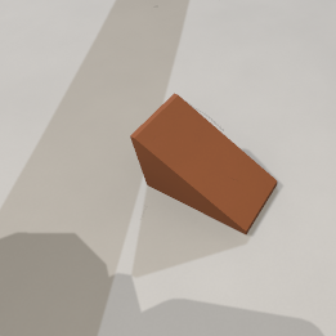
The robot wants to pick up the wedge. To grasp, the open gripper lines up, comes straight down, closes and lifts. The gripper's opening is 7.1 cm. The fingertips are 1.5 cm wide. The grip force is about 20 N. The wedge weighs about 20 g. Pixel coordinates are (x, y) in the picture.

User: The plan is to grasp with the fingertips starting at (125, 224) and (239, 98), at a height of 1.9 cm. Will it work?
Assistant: Yes
